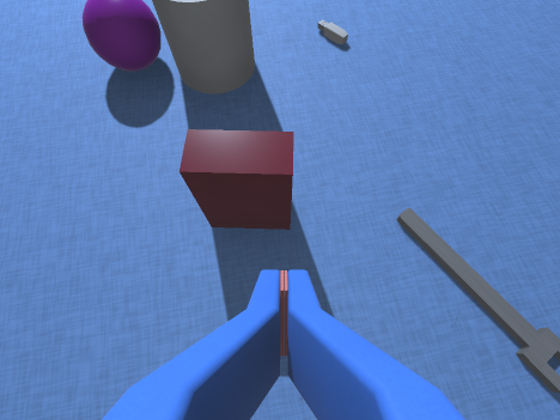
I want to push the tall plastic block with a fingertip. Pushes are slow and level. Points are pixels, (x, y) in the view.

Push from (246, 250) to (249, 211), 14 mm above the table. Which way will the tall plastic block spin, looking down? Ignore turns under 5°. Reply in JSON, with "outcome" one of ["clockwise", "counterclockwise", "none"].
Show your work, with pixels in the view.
In the view, it goes mostly up.
The center of mass is at (246, 186). Projected to the push's height, it's at (250, 204).
The push's line passes through the center of mass.
Pushing up, through the center of mass, slides it with almost no turn.
Answer: {"outcome": "none"}
